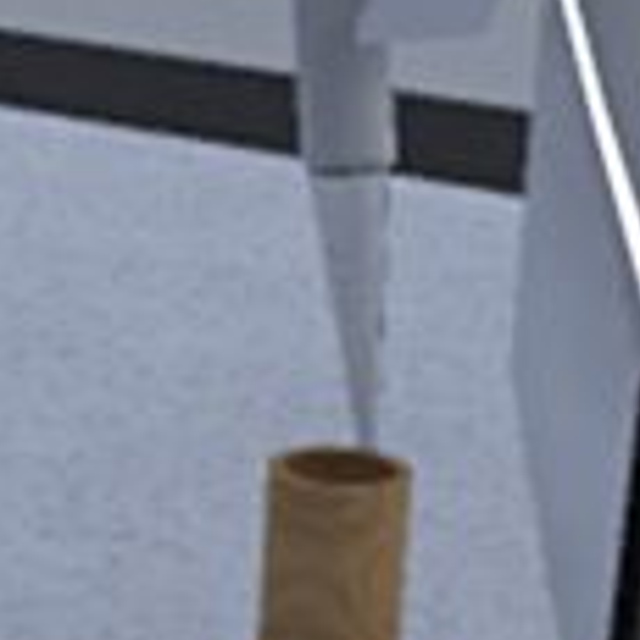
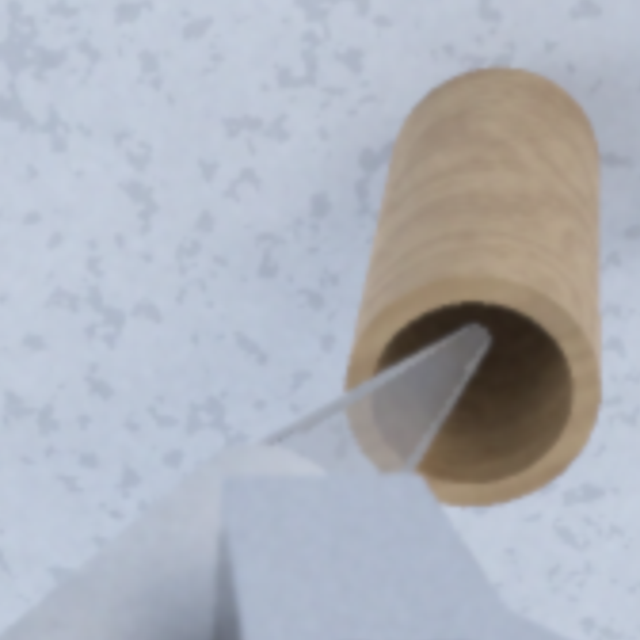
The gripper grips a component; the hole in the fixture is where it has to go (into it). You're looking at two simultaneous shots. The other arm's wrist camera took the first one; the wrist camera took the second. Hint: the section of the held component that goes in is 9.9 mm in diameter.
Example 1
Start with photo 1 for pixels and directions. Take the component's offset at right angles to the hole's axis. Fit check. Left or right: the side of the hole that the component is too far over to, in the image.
Right
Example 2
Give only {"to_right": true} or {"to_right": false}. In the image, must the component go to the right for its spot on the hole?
{"to_right": false}
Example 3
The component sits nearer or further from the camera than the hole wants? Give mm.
Further, 2.8 mm.
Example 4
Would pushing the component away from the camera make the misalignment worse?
Yes
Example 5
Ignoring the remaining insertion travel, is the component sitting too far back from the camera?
Yes.
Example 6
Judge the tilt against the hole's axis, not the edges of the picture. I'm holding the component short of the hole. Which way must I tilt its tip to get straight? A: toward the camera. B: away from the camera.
B
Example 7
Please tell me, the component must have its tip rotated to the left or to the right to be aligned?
To the left.
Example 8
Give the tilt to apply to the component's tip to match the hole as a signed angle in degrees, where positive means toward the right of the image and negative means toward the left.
-7°
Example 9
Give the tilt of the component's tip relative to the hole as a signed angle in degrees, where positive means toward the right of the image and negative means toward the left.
+7°
